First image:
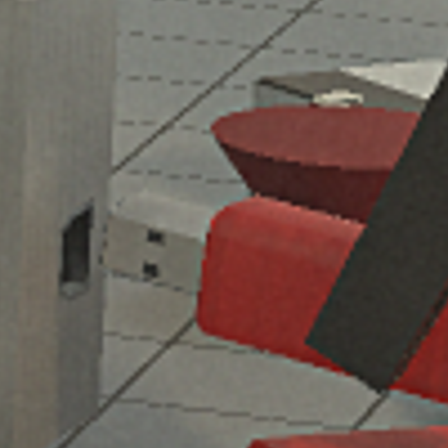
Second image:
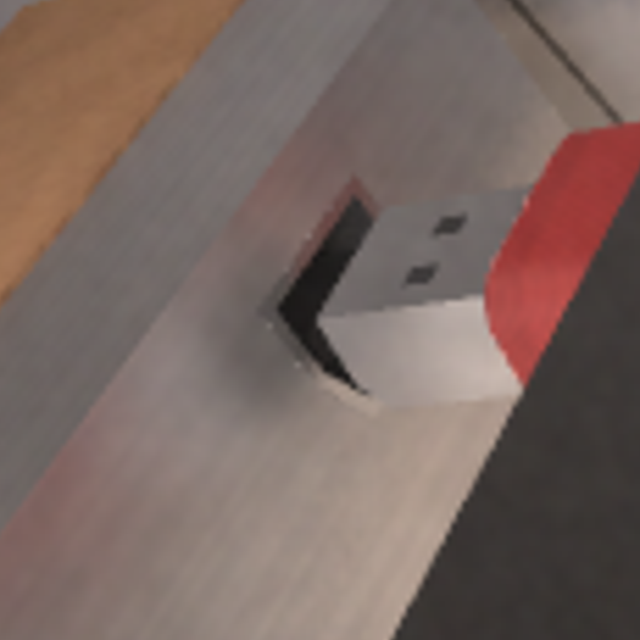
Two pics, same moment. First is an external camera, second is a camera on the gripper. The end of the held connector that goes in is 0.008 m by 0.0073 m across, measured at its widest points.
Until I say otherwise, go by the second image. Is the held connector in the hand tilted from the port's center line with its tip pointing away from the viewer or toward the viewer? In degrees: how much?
9° toward
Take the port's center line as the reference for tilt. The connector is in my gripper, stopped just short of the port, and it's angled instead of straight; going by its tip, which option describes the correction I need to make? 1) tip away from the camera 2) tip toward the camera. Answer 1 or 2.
1
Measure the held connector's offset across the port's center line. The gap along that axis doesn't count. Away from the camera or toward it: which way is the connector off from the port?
toward
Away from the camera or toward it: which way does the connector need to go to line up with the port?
away
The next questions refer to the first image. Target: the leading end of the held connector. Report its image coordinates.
(120, 233)
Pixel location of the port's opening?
(75, 253)
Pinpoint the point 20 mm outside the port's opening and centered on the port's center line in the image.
(263, 281)
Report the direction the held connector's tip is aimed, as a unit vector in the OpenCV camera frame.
[-0.75, -0.22, 0.62]
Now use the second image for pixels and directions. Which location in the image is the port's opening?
(356, 303)
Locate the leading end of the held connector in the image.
(379, 316)
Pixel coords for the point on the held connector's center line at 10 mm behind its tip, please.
(537, 295)
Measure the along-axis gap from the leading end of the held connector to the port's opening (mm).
4.4
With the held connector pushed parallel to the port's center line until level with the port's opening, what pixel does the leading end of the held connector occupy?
(322, 327)
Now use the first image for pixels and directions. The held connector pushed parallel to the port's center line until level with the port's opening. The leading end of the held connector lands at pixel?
(79, 227)
